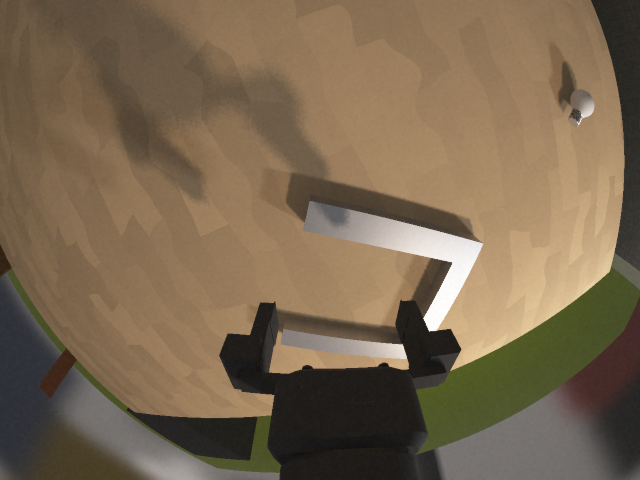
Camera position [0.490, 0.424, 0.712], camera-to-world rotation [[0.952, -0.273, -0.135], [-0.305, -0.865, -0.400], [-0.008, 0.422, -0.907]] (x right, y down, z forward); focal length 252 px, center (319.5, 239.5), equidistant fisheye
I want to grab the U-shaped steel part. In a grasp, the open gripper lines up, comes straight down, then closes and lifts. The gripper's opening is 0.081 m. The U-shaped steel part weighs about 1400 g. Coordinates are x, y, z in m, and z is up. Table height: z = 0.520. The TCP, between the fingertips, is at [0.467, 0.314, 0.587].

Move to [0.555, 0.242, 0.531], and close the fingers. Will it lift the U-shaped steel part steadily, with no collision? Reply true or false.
false
